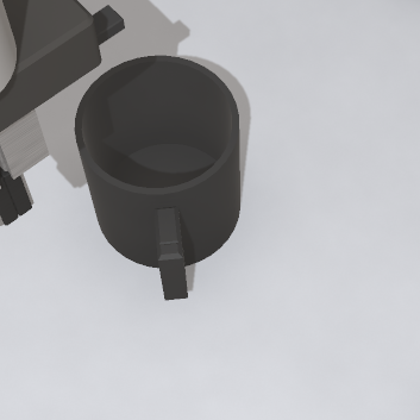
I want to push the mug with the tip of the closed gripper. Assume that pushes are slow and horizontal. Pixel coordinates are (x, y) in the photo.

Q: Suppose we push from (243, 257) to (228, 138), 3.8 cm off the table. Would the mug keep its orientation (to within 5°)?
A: No
